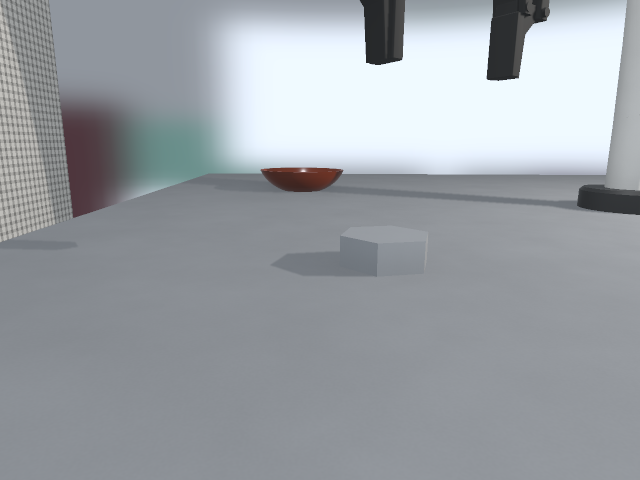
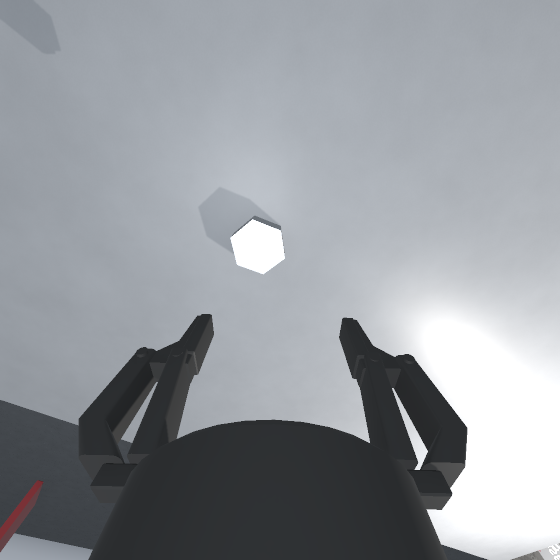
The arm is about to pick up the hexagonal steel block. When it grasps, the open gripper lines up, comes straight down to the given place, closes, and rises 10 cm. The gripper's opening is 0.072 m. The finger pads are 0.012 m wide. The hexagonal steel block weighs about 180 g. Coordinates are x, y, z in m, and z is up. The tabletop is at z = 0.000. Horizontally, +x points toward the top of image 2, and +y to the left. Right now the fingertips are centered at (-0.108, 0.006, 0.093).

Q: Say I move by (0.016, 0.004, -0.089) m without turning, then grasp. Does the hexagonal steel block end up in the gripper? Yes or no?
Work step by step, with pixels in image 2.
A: Open fingertips: (232, 247) and (314, 249)
Their height above the table: 0.004 m
Way in: clear.
The fingers overlap it by 0.012 m from their tips.
Width at the pads: 0.042 m
Once gripped, the pads press on it head-on.
Weight: about 180 g
Center of mass: (259, 245), 0.004 m horizontally from the middle of where it's gripped
The pads can hold that.
Answer: Yes
